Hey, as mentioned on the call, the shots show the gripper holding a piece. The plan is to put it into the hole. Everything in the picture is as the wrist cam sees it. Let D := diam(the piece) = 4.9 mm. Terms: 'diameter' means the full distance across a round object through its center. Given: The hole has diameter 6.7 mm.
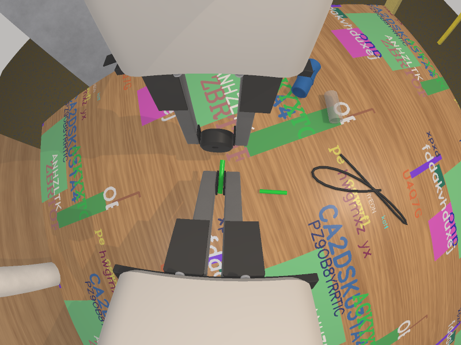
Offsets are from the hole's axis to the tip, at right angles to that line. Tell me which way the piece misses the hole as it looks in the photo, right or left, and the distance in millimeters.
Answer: Right, 8.0 millimeters

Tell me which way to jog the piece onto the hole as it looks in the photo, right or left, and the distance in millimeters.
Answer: Left, 8.0 millimeters
